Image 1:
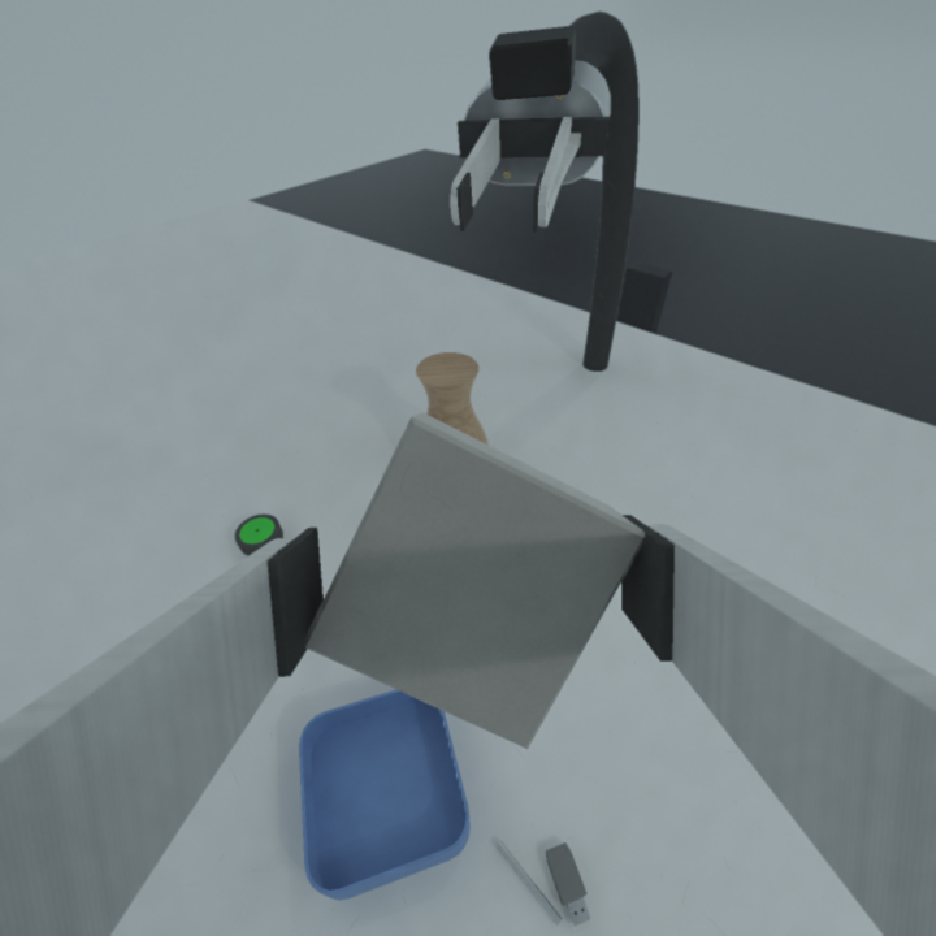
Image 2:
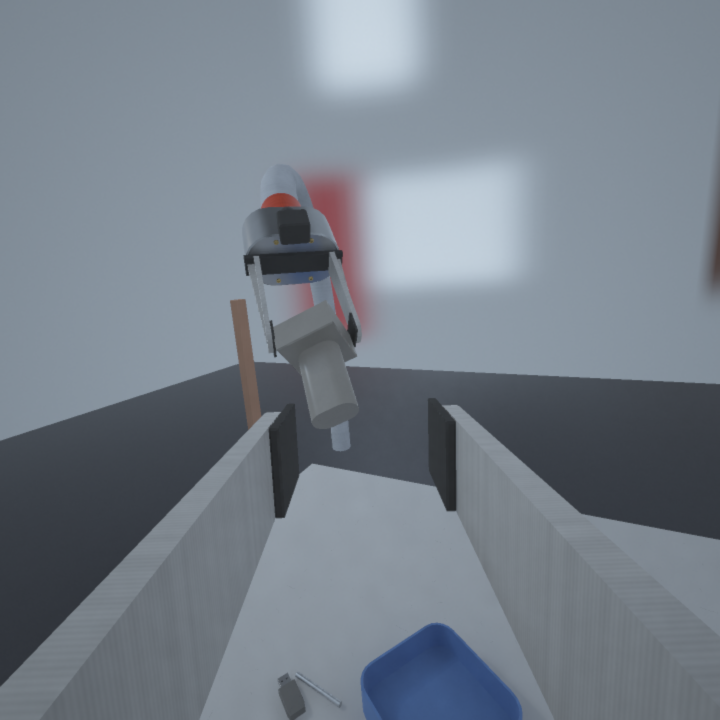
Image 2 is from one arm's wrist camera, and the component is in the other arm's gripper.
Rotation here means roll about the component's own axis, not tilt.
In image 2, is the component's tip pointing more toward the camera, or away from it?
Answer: Toward

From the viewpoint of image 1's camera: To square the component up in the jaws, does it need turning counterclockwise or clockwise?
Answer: Counterclockwise

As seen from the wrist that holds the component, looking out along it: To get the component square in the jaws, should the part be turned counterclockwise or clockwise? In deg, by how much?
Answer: 29° counterclockwise
